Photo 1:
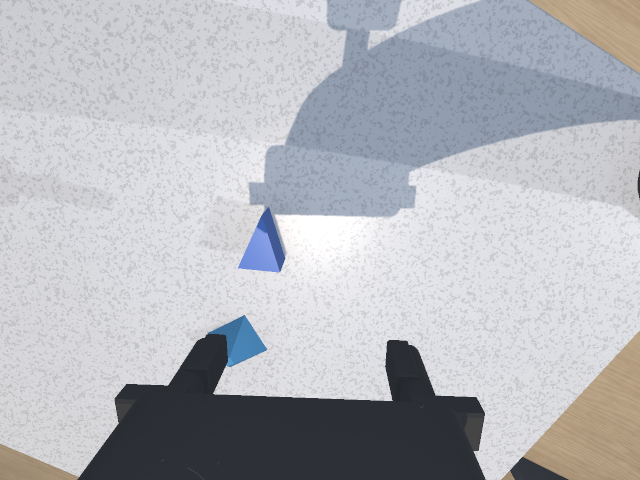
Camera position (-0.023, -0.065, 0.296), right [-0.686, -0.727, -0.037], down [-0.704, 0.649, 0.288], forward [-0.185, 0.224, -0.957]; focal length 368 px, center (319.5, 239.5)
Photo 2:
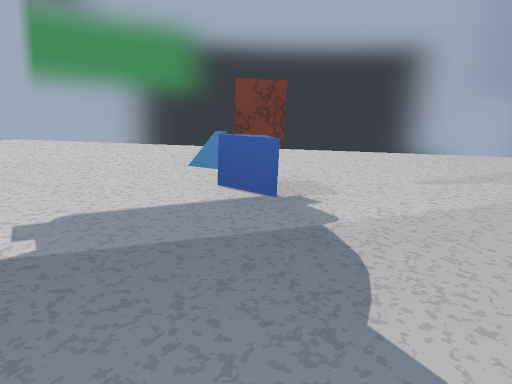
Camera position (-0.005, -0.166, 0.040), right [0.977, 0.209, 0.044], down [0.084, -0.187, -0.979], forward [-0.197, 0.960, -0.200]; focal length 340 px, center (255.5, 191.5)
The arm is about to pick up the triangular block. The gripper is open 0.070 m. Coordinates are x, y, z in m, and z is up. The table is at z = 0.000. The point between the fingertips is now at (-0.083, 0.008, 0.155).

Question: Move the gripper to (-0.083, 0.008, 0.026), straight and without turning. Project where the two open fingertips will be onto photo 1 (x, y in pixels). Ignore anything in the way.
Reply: (273, 254) and (363, 256)

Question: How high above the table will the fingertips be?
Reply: 0.026 m

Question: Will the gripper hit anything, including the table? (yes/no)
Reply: yes

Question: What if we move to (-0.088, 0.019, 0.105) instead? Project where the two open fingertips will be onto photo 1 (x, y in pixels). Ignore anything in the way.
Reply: (244, 316) and (364, 319)

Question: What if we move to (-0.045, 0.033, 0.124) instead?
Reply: (157, 296) and (291, 300)

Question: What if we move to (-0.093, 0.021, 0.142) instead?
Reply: (231, 361) and (374, 367)

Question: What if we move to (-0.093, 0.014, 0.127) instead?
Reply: (246, 336) and (379, 341)
